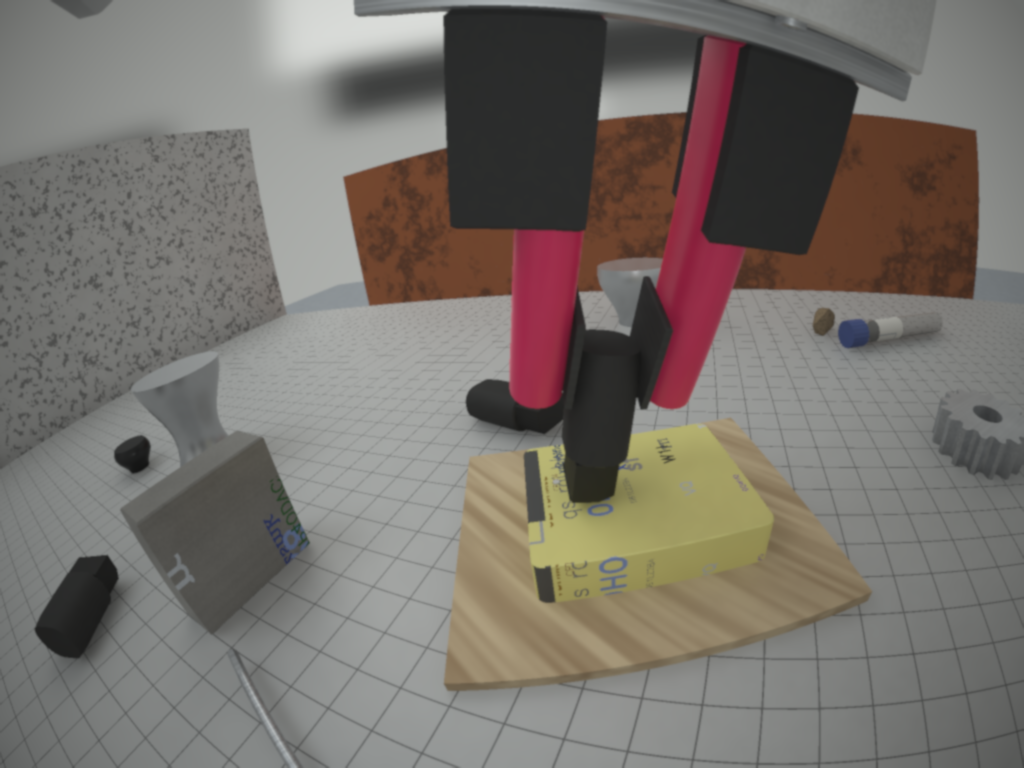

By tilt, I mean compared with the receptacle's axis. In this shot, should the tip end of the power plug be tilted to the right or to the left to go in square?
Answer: It should be tilted to the right.
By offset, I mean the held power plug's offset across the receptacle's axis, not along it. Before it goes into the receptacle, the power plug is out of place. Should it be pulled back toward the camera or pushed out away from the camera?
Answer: Pushed out
